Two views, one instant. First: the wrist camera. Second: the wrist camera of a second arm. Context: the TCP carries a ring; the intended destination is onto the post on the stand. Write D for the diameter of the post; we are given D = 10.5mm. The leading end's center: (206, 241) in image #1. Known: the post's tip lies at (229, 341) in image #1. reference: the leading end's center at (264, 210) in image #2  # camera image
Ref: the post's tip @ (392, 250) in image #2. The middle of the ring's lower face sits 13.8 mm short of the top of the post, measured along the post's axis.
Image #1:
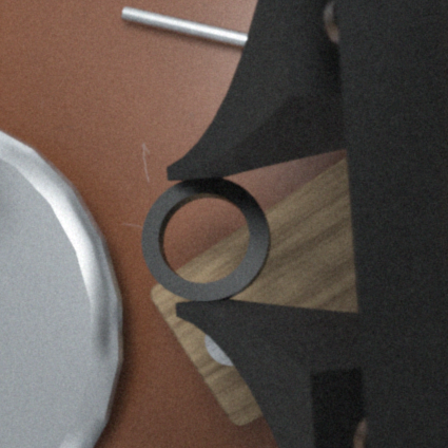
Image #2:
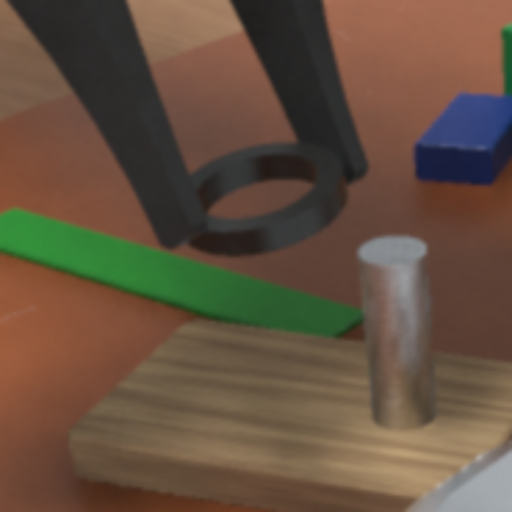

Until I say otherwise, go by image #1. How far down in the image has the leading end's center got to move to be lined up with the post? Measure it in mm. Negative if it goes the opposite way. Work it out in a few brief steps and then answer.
Leading end at (206, 241), post at (229, 341)
Gap along the axis ≈ 13.8 mm
Pushed straight on, it lands at (218, 240)
Its miss has a component of 100.9 px up in the image
Scale that way ≈ 4.58 px/mm
Offset = 100.9 / 4.58 = 22.0 mm
So: 22.0
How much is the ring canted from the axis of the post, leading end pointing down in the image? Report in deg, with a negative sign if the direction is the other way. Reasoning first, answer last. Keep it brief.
Leading end at (206, 241)
10 mm back along its center line: (196, 232)
If it were straight, that would be at (196, 241)
The difference has a component of 9.0 px up in the image
At about 5.4 px/mm, that's 9.0 / 5.4 = 1.7 mm
Its back end leans asin(1.7 / 10) = 10° that way, so its leading end points down in the image
So: 10
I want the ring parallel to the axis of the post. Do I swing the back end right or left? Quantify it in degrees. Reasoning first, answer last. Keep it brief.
Leading end at (206, 241)
10 mm back along its center line: (196, 232)
If it were straight, that would be at (196, 241)
The difference has a component of 0.8 px left
At about 5.4 px/mm, that's 0.8 / 5.4 = 0.1 mm
Its back end leans asin(0.1 / 10) = 1° that way, so its leading end points right
So: right, 1°
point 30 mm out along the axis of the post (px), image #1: (202, 368)
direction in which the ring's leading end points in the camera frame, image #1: [0.41, 0.16, 0.90]
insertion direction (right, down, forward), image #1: [0.40, 0.00, 0.92]
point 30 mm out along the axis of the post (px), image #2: (378, 62)
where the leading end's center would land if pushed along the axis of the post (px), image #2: (273, 297)
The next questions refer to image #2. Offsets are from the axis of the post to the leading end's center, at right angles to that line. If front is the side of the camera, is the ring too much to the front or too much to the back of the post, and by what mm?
Too much to the front, 12.7 mm.
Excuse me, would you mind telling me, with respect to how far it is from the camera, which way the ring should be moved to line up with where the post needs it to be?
Farther from the camera
